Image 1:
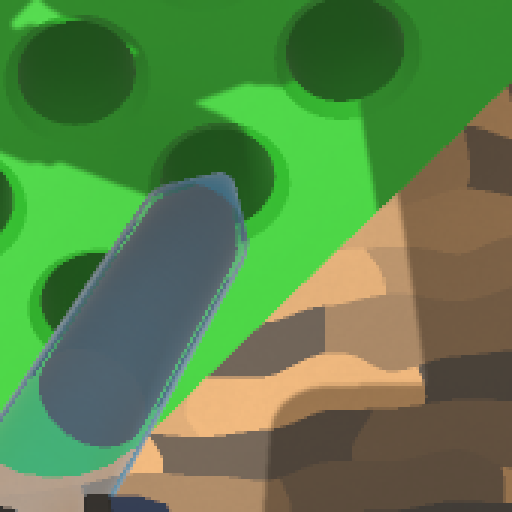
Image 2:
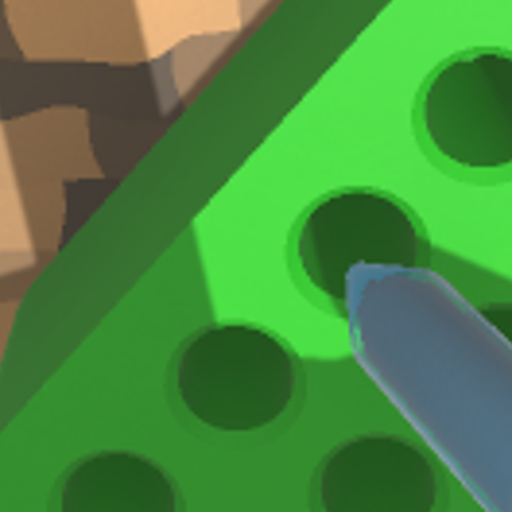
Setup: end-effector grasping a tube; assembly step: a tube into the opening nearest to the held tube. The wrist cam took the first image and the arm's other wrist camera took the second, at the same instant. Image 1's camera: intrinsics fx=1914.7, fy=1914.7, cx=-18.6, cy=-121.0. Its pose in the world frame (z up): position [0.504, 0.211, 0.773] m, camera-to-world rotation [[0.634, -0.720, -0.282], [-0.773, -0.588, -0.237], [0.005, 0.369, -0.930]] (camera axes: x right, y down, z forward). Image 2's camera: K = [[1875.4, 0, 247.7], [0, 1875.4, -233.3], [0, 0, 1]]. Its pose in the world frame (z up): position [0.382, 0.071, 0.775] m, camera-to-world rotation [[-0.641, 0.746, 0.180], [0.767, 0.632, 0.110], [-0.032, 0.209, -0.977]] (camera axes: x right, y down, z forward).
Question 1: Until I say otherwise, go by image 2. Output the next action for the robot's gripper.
Tilt the tube's rear end 23.4° left and 2.0° toward the camera, pivoting on its tip. Shift the tube 1 mm toward the camera. Then guide it straight in.
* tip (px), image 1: x=221, y=184
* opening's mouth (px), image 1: x=219, y=185
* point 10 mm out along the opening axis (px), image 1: x=231, y=239
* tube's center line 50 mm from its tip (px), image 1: x=34, y=492
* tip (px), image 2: x=359, y=275
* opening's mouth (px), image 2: x=358, y=253
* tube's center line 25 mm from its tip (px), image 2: x=484, y=408
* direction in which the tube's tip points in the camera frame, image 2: [-0.37, -0.20, 0.91]
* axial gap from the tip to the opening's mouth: 2 mm
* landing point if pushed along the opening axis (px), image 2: x=358, y=265
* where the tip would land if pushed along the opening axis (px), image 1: x=219, y=174

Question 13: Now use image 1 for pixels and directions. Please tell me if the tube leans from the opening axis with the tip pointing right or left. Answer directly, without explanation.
right

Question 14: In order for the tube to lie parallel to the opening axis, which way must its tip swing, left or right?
left
